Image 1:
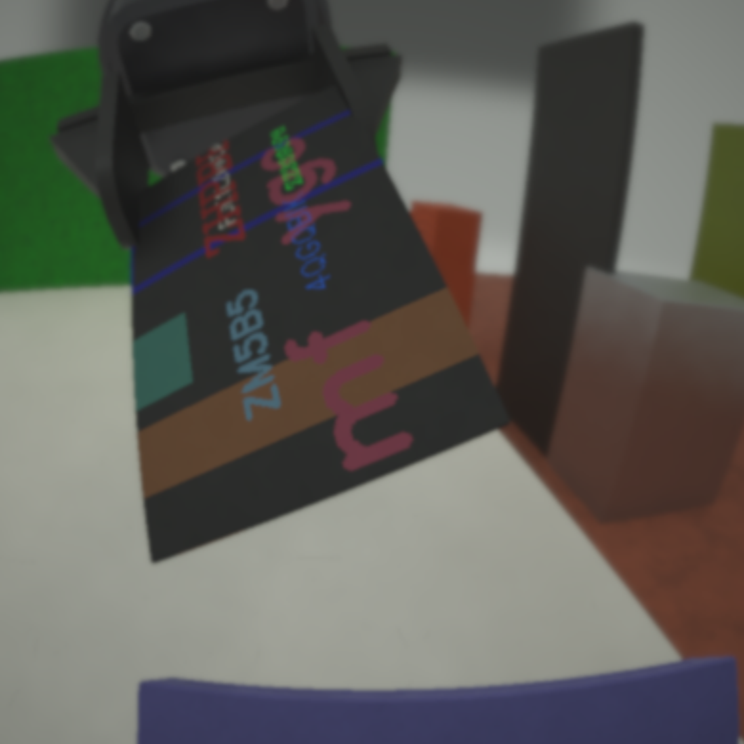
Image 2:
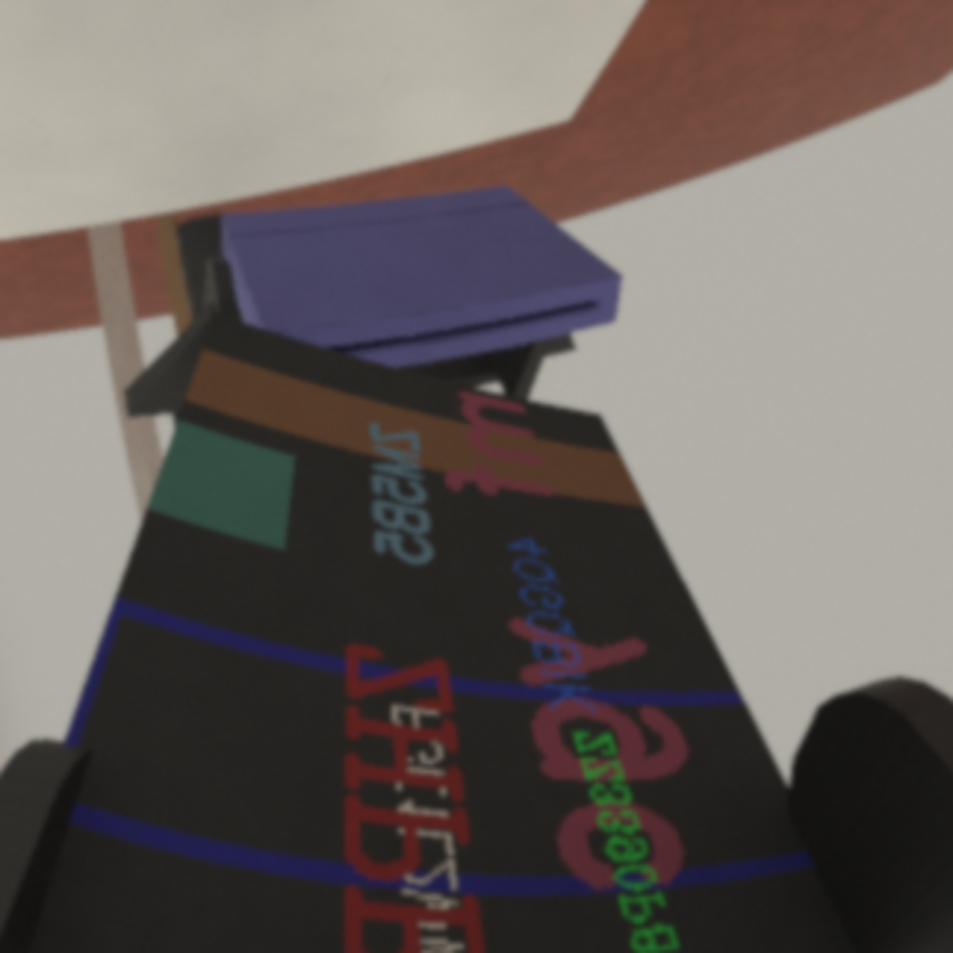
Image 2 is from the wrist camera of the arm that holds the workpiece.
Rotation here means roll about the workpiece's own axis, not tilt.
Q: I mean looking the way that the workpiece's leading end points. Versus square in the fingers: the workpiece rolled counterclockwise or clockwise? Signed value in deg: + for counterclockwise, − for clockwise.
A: -19
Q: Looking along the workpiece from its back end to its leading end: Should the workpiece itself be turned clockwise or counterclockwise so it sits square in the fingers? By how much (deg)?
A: 19 deg counterclockwise
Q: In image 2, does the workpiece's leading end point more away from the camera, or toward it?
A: Away
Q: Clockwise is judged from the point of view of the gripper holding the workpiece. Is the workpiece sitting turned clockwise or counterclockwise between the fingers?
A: Clockwise
